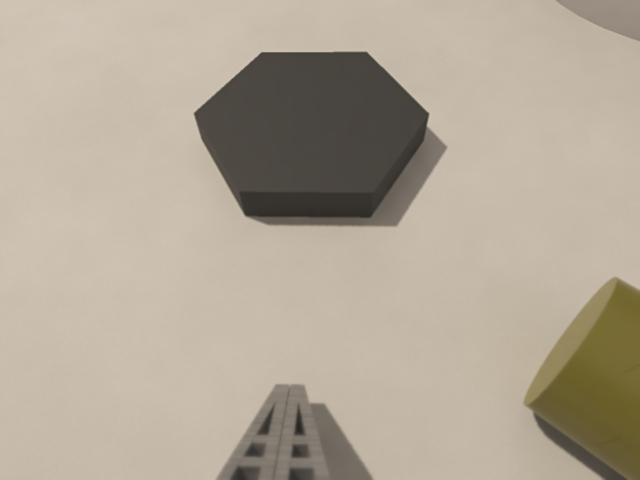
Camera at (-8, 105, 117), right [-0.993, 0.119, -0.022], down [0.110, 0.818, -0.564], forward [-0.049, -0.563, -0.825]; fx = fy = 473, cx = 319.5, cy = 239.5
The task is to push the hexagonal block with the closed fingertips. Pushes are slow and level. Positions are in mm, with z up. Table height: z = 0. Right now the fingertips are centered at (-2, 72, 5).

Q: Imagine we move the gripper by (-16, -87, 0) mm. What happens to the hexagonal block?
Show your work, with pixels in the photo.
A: The push goes from (290, 396) to (314, 134).
In the photo, it goes mostly up.
The center of mass is at (311, 127).
The push's line passes through the center of mass.
Pushing up, through the center of mass, slides it with almost no turn.
Answer: It slides along with almost no turn.
